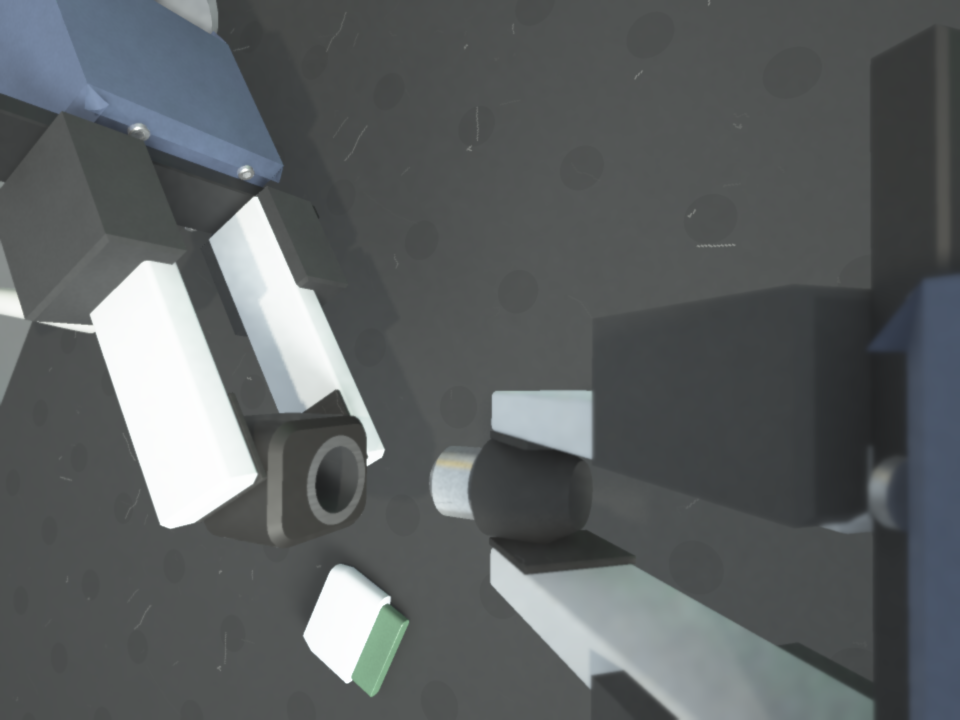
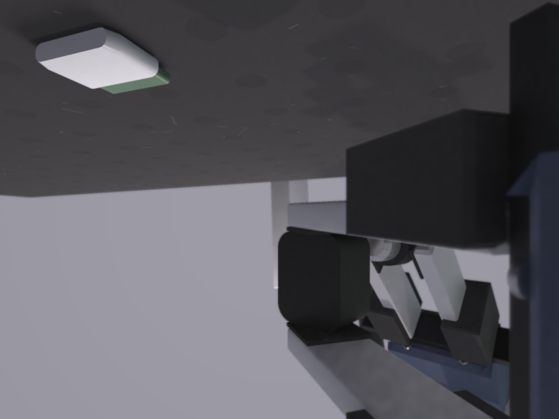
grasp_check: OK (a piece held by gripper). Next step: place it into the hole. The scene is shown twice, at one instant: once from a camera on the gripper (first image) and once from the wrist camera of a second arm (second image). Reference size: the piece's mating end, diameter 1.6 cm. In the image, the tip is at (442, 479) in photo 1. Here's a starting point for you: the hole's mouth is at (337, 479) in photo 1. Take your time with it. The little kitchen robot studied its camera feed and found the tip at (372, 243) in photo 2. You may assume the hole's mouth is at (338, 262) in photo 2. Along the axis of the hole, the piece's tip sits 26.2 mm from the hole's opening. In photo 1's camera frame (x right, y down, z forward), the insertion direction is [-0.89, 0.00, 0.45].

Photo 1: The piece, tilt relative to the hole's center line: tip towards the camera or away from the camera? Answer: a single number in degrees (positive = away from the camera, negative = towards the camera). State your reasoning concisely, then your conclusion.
If it were straight, the piece would be seen about 61° from end-on
It's seen about 57° from end-on
Its tail end leans 61 - 57 = 4° towards the camera, so its tip points away from the camera
Final answer: +4
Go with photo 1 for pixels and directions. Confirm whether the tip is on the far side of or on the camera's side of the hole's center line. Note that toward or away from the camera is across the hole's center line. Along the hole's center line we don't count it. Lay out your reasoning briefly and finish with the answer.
Photo 1: tip at (442, 479), hole at (337, 479)
Photo 2: tip at (372, 243), hole at (338, 262)
Let g be the gap along the axis, d the offset away from photo 1's camera, and s the offset downward in photo 1
s ≈ -2.5 mm
In photo 1 it looks 23.8 mm out along the axis: 0.78 g + 0.63 d + 0.01 s = 23.8
In photo 2 it looks -5.3 mm across the axis (down is positive): -1.0 d - 0.05 s = -5.3
Solving: g = 26.2 mm, d = 5.4 mm
Final answer: far side
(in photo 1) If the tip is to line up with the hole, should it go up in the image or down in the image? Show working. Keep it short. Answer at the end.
Tip at (442, 479), hole at (337, 479)
Gap along the axis ≈ 26.2 mm
Pushed straight in, it lands at (353, 470)
Its miss has a component of 10.5 px up in the image
Scale that way ≈ 4.12 px/mm
Offset = 10.5 / 4.12 = 2.5 mm
Final answer: down
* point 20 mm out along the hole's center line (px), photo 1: (406, 487)
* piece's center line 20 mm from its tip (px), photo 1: (519, 488)
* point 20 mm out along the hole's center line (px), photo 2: (363, 257)
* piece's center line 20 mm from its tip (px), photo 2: (392, 243)
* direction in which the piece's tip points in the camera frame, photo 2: [-0.68, -0.06, -0.73]
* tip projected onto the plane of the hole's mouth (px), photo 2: (341, 248)
